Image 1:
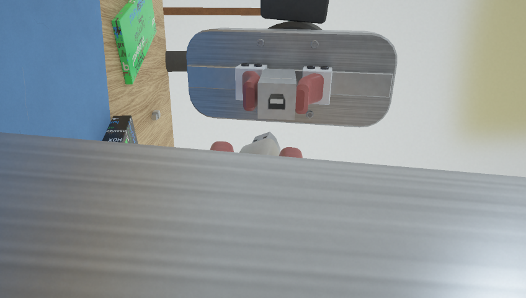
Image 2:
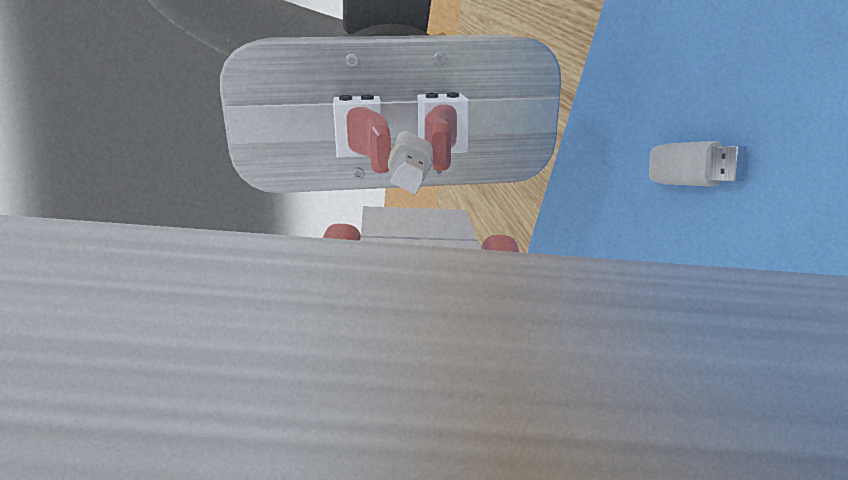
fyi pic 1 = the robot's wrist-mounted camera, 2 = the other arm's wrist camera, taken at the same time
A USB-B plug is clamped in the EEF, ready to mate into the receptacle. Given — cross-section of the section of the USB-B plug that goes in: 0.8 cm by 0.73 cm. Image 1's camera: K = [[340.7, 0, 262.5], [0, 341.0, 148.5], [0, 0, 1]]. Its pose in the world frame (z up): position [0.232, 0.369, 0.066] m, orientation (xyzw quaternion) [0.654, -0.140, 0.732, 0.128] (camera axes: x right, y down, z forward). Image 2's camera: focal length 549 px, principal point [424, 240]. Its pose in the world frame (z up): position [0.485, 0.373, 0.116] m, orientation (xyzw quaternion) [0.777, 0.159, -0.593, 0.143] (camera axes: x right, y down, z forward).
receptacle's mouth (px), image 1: [276, 101]
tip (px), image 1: [266, 143]
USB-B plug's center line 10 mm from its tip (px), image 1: [262, 153]
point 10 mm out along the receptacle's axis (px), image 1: [276, 106]
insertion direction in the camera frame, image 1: [0.07, -0.37, 0.93]
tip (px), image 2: [408, 177]
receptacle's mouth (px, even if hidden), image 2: [412, 252]
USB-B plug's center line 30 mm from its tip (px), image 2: [412, 146]
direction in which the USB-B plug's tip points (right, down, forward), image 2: [-0.01, 0.44, -0.90]
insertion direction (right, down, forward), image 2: [0.07, 0.42, -0.91]
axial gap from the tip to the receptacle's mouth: 52.0 mm
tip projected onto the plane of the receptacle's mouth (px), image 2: [421, 263]
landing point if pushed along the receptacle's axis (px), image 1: [272, 105]

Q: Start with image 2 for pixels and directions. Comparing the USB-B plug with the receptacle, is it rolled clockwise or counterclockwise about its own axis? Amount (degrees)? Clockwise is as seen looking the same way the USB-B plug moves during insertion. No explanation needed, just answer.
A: counterclockwise, 23 degrees

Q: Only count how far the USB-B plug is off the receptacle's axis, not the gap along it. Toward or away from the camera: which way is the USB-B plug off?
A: Away from the camera

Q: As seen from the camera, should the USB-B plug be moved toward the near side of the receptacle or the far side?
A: near

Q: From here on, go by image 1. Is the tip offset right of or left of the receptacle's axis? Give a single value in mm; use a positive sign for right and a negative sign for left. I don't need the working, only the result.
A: -2.0

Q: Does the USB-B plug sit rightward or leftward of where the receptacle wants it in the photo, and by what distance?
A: Leftward, 2.0 mm
